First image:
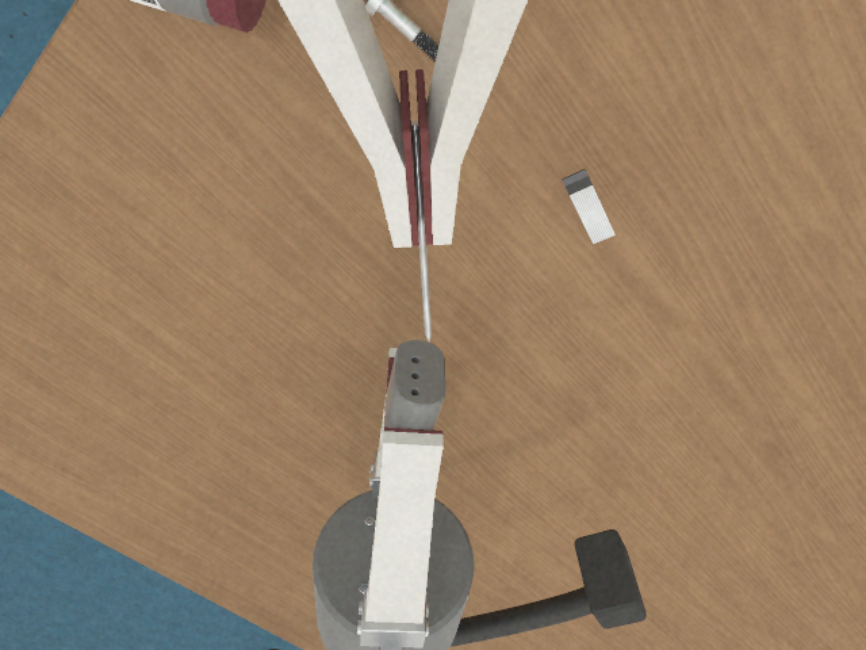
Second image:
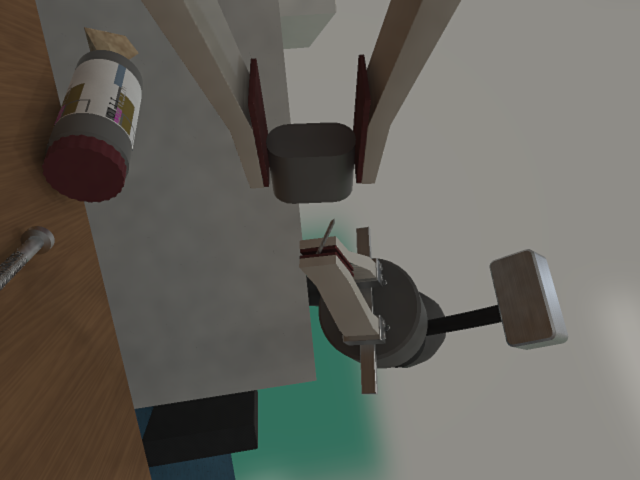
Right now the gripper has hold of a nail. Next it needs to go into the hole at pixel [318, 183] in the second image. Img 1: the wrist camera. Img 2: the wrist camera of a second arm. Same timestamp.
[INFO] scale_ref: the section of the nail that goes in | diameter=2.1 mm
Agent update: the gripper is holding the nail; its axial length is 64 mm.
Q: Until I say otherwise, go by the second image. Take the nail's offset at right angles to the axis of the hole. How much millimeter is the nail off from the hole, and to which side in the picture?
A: 6.2 mm to the right
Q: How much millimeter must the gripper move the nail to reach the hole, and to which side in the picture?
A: 6.2 mm to the left
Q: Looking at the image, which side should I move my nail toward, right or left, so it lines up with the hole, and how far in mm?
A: Left, 6.2 mm
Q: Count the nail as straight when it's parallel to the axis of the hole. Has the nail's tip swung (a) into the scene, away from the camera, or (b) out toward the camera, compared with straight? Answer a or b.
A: b
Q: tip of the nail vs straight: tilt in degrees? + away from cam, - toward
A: -14°
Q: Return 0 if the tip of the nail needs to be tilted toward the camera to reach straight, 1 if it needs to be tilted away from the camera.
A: 1
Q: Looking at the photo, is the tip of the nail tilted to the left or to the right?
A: To the right.
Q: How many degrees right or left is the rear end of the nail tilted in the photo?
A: 11° left.
